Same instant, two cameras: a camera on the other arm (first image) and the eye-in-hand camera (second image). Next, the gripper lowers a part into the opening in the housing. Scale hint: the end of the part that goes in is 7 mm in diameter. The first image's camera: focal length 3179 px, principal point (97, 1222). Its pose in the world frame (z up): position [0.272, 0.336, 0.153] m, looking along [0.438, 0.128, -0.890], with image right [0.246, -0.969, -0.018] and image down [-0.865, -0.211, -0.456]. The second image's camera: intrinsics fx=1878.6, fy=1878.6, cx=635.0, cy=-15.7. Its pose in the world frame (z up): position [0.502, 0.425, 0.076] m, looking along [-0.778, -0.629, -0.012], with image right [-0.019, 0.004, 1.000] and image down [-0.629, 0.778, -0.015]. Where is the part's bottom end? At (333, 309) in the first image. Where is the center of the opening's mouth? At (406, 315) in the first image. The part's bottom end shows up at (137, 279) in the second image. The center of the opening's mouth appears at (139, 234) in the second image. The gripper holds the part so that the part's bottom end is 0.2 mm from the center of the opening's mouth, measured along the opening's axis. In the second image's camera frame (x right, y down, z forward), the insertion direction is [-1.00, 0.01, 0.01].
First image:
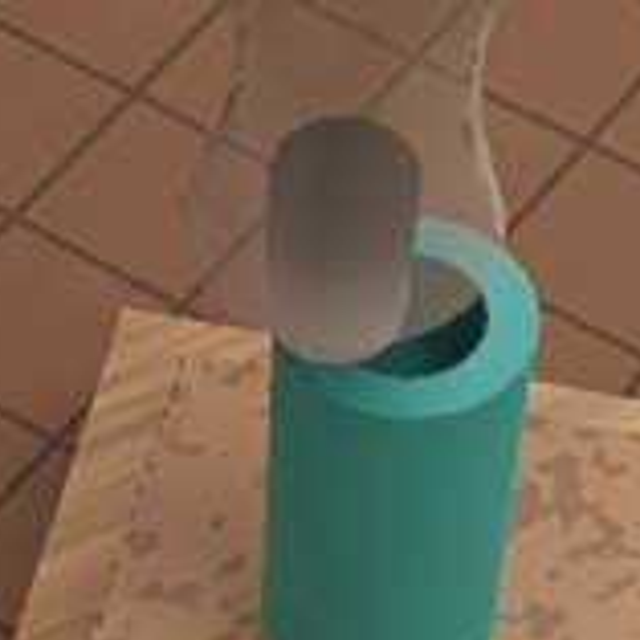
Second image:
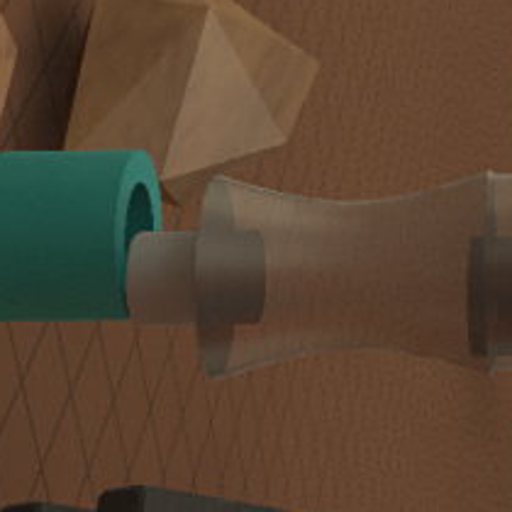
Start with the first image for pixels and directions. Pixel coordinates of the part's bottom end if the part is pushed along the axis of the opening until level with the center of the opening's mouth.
(332, 313)
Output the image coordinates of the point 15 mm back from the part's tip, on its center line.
(354, 72)
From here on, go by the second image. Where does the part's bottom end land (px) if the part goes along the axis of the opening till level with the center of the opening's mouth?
(134, 279)
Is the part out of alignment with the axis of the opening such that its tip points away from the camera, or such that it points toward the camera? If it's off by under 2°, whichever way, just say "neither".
neither
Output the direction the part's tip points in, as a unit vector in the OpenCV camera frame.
[-1.00, 0.02, -0.01]
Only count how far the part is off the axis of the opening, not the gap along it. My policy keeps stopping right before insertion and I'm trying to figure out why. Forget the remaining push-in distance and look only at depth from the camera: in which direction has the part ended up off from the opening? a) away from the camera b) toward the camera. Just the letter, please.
b
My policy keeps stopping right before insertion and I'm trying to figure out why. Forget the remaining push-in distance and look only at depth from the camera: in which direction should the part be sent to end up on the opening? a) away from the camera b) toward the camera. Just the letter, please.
a
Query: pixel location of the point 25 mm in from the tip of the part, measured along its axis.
(472, 272)
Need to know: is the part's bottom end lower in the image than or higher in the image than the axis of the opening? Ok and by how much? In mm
Lower, 3.3 mm
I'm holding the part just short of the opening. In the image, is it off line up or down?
down
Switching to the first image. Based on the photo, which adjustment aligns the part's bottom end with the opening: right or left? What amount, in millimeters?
Right, 3.5 mm
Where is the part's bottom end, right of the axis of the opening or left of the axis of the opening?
Left
